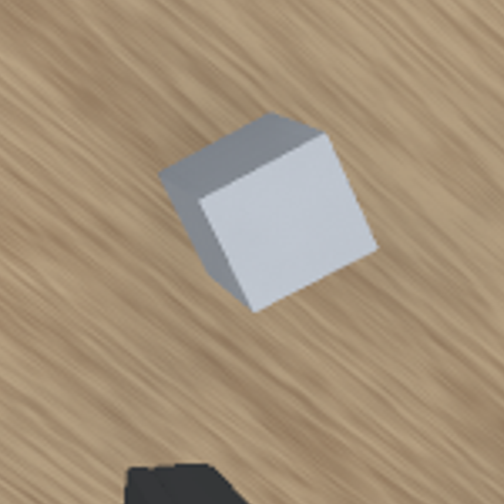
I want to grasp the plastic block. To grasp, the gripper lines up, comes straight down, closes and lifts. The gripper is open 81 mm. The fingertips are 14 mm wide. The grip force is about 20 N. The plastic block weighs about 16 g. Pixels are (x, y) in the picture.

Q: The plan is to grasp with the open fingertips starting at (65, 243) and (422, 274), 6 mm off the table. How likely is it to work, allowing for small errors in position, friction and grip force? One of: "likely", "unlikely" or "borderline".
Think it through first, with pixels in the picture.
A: Way in: clear.
The fingers overlap it by 17 mm from their tips.
They meet a corner or a slope.
That's too steep for friction to hold.
Answer: unlikely
